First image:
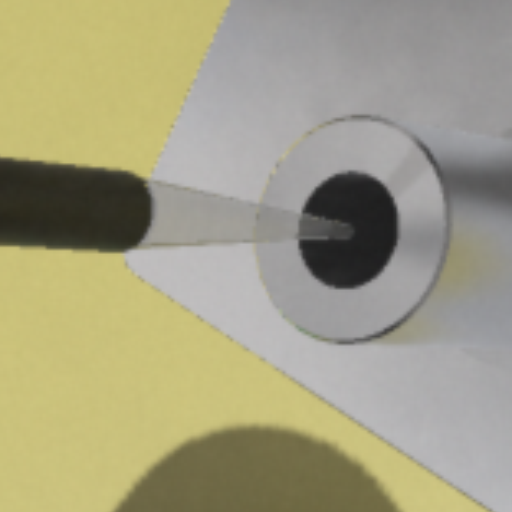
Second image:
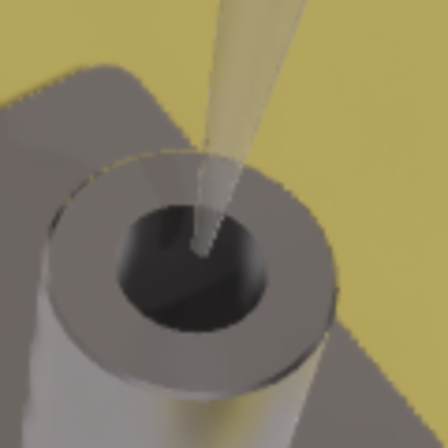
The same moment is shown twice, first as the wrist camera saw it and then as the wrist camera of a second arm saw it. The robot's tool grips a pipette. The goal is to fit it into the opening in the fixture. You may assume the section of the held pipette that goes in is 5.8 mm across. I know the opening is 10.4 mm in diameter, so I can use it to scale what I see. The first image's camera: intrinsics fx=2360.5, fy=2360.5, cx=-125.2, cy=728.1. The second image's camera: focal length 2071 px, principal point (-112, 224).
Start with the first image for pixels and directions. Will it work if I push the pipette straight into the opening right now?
Yes. It's lined up and straight, so push it straight in.
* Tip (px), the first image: (347, 231)
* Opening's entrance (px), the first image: (347, 230)
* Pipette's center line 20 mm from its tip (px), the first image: (222, 220)
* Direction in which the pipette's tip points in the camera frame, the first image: [0.66, -0.11, 0.74]
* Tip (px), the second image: (200, 249)
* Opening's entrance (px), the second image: (191, 267)
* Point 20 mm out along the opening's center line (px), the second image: (232, 88)
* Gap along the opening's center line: 1 mm
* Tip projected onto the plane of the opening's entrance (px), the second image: (197, 260)
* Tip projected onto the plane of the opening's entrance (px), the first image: (355, 231)
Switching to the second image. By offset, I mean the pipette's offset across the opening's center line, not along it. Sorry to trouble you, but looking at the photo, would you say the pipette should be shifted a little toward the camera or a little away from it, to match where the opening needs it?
toward
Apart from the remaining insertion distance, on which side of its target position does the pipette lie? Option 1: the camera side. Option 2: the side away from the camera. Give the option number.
2
